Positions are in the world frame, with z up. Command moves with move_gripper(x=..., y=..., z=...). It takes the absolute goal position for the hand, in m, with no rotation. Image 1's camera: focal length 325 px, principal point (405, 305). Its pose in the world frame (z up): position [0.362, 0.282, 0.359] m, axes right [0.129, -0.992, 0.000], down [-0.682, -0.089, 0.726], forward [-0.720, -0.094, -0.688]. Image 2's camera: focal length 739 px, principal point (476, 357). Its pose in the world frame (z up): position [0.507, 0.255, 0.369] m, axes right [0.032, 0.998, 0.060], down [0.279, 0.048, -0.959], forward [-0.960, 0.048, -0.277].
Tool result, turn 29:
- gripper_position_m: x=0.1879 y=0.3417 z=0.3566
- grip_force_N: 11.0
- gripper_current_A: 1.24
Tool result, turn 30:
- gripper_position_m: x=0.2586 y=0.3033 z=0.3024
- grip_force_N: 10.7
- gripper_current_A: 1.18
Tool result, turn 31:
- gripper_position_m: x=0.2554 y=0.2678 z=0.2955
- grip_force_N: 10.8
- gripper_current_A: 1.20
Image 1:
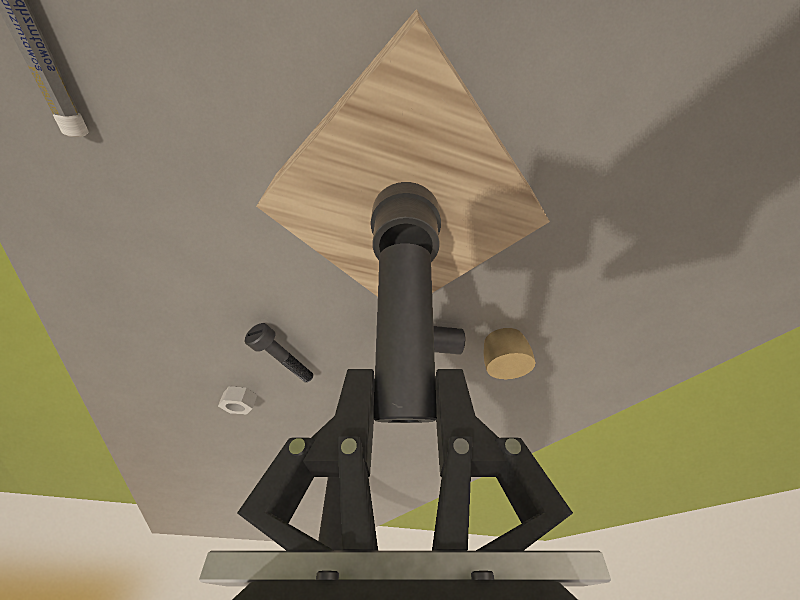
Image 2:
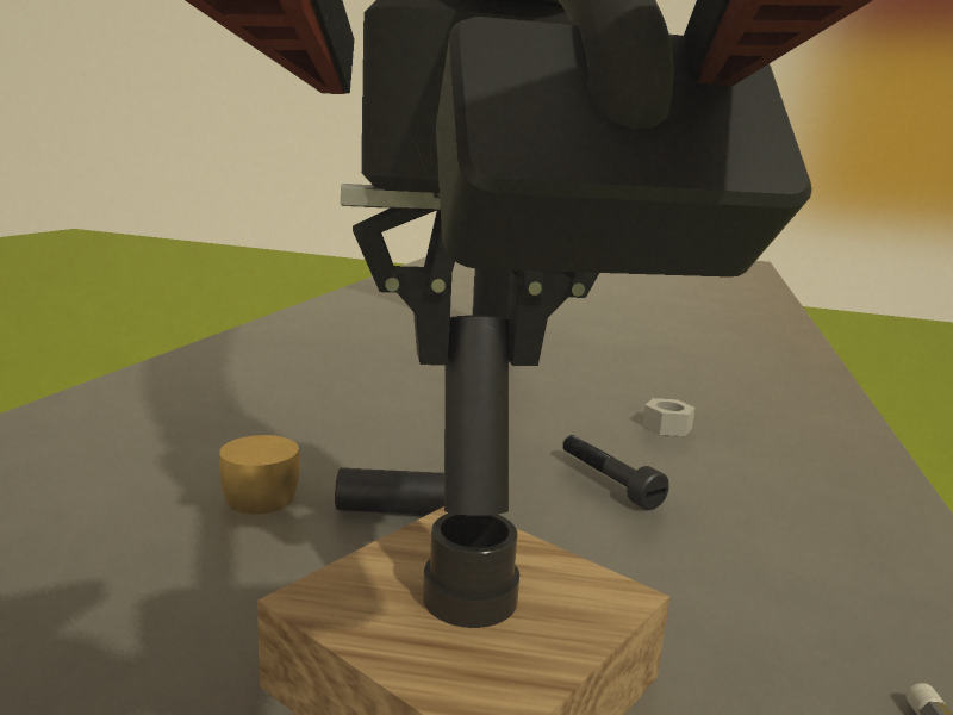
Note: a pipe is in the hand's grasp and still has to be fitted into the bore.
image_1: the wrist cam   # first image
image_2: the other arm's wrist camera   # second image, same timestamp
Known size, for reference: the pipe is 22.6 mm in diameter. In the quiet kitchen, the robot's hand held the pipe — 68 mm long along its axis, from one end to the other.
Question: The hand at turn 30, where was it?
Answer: x=0.2586 y=0.3033 z=0.3024
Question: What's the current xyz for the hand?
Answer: x=0.2554 y=0.2678 z=0.2955
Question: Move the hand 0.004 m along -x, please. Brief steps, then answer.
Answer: Now at x=0.2554 y=0.2678 z=0.2955
Move by x=-0.0040 y=0.0000 z=0.0000
x: 0.2554 - 0.0040 = 0.2514
y: 0.2678 + 0.0000 = 0.2678
z: 0.2955 + 0.0000 = 0.2955
Answer: move_gripper(x=0.2514, y=0.2678, z=0.2955)
